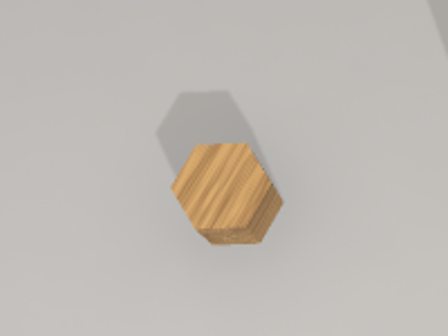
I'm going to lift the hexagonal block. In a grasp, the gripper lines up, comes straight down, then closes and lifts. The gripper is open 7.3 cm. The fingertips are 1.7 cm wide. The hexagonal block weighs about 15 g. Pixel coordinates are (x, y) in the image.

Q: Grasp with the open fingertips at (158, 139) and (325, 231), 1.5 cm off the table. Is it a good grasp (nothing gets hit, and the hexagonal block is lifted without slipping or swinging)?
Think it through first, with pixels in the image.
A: Way in: clear.
The fingers overlap it by 1.3 cm from their tips.
Width at the pads: 3.0 cm
Once gripped, the pads press on it head-on.
Weight: about 15 g
Center of mass: (229, 195), 0.6 cm horizontally from the middle of where it's gripped
The pads can hold that.
Answer: Yes
